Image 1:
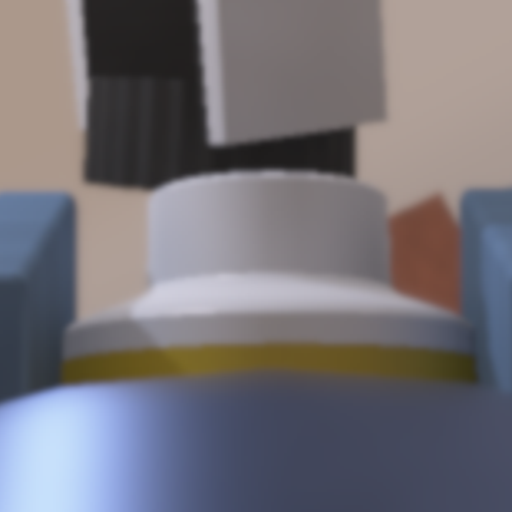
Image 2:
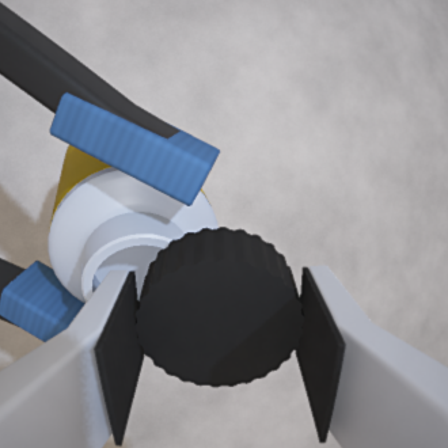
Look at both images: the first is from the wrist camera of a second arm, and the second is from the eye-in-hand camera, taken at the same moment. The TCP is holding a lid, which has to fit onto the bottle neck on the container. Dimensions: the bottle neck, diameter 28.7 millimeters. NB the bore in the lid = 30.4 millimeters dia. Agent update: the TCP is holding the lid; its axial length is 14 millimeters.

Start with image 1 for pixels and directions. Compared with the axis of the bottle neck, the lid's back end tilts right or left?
right
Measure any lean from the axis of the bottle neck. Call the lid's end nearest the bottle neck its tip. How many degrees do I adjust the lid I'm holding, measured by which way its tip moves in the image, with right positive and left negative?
2°
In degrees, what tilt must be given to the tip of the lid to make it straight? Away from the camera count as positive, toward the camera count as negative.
-15°
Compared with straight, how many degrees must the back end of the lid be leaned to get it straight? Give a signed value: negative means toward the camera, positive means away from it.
+15°
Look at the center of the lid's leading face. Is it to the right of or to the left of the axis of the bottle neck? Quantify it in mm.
left, 6.2 mm
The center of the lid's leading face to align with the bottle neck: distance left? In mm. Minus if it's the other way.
-6.2
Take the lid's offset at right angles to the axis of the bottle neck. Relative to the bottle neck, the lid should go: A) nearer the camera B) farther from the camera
A
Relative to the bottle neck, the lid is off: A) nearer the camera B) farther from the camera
B
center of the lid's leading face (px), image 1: x=219, y=185
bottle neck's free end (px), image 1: x=268, y=196
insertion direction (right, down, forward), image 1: [0.01, 0.92, -0.40]
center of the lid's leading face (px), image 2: x=219, y=294
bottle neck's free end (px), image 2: x=141, y=286
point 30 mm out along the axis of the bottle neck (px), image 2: x=159, y=385
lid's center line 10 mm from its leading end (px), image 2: x=219, y=321
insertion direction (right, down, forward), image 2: [-0.21, -0.48, 0.85]
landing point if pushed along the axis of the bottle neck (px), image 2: x=214, y=282
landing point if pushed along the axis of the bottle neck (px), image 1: x=219, y=222
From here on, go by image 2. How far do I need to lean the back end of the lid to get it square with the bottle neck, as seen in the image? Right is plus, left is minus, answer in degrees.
13°
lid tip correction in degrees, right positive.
-13
